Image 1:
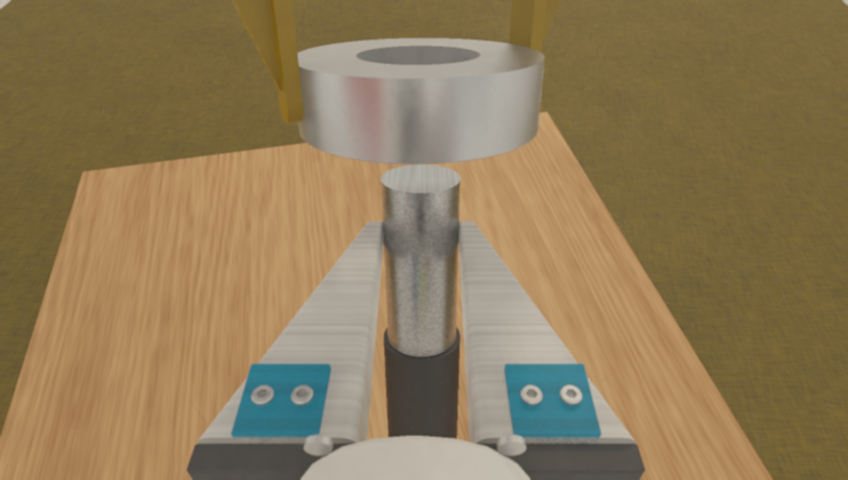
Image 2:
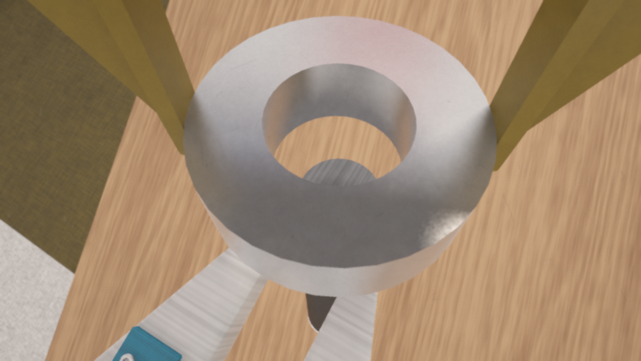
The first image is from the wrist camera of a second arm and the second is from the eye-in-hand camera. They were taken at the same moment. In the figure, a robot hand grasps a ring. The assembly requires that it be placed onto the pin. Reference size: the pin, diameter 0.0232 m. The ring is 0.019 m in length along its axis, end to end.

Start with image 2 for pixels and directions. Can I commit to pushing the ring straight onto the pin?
Yes. It's lined up and straight, so guide it straight on.
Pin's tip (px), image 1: (420, 177)
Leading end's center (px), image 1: (419, 125)
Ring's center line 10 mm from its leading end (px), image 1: (418, 88)
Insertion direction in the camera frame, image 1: [0.00, 0.89, 0.45]
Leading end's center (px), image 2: (336, 167)
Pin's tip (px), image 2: (339, 192)
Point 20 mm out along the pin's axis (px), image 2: (342, 152)
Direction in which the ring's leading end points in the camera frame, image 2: [0.01, 0.50, 0.87]
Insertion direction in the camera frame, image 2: [0.00, 0.50, 0.87]
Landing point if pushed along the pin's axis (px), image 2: (335, 198)
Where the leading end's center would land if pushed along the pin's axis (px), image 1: (419, 180)

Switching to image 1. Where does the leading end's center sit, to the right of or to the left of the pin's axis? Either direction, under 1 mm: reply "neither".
neither
